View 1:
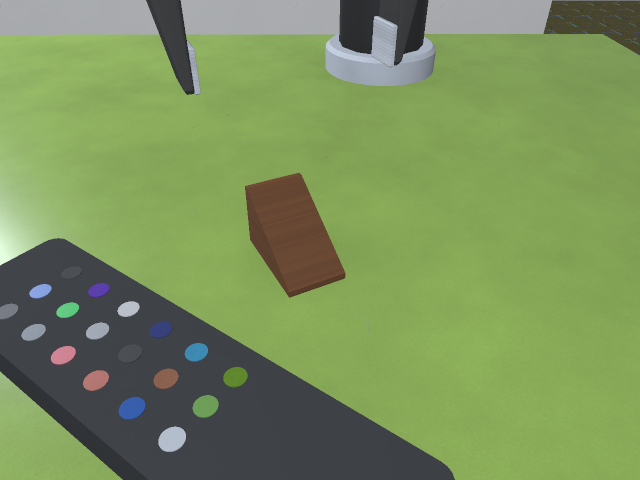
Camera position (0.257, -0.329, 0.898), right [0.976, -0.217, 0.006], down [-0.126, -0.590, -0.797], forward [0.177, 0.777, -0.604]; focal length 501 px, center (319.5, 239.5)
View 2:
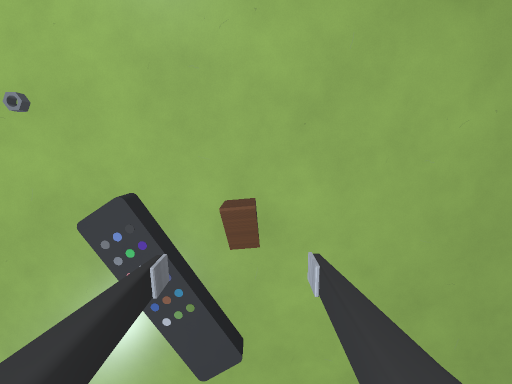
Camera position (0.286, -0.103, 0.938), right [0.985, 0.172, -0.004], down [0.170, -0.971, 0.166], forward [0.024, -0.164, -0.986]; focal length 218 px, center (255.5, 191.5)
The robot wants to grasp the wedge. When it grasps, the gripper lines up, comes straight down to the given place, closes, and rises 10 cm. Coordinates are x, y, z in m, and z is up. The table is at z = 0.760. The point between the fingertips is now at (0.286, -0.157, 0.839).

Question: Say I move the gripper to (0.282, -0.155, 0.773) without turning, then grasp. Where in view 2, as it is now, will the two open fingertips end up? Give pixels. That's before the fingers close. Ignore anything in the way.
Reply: (197, 221) and (284, 220)

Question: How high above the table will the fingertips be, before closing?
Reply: 0.013 m

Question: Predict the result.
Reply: It's held firmly, and lifts cleanly.

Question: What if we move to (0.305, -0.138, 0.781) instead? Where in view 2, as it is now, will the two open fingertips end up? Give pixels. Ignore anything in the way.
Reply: (229, 207) and (321, 206)

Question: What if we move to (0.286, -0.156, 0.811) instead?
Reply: (187, 241) and (297, 240)
